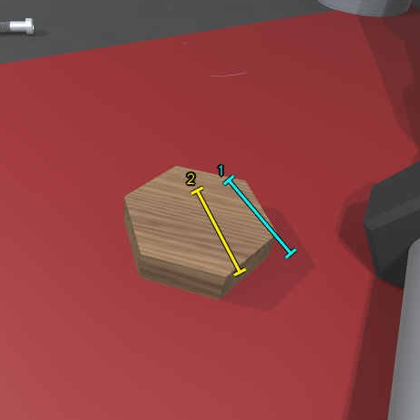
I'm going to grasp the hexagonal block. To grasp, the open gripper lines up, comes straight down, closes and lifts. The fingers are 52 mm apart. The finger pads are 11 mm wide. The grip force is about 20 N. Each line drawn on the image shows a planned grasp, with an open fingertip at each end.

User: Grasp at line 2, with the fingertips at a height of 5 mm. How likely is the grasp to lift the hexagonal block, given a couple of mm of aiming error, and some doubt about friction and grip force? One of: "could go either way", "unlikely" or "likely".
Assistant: unlikely
